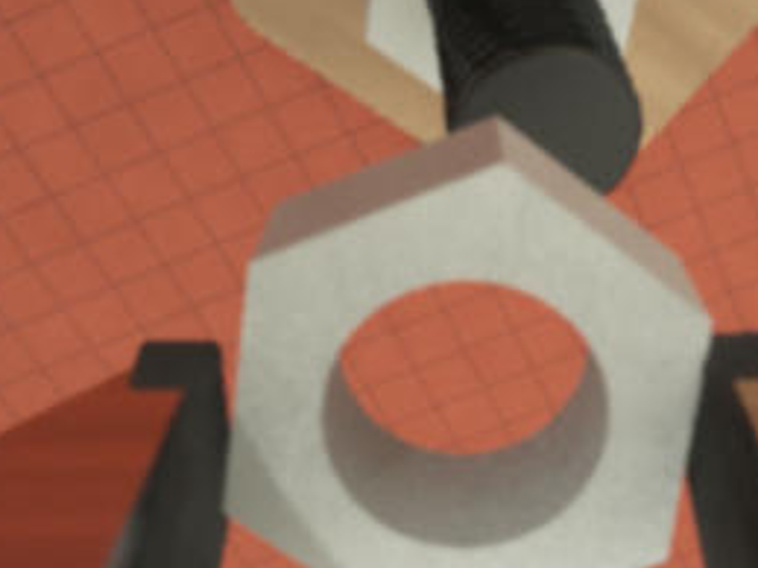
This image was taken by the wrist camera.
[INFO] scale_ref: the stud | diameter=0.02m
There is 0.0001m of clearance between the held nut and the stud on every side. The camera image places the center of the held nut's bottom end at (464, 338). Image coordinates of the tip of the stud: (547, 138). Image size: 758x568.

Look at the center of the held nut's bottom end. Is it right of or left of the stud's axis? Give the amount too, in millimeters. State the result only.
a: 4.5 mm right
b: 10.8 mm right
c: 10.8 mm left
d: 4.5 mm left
c

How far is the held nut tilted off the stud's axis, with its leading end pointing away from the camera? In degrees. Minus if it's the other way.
16

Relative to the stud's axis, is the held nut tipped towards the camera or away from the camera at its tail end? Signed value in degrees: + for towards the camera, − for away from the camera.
16

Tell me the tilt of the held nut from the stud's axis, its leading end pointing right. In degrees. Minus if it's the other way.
1

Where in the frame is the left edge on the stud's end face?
(458, 155)

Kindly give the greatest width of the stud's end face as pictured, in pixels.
182 px

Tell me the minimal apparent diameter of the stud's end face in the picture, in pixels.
160 px

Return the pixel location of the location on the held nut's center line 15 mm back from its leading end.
(466, 407)

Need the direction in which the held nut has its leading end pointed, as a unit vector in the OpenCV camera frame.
[-0.08, -0.28, 0.96]

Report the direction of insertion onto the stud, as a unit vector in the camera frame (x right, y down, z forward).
[-0.13, -0.54, 0.83]

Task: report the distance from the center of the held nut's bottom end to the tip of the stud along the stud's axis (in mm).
31.8 mm

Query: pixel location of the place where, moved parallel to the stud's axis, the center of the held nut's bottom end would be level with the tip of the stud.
(439, 152)

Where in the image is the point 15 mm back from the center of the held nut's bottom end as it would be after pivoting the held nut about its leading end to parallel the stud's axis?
(479, 456)

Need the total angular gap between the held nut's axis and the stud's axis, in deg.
16 degrees
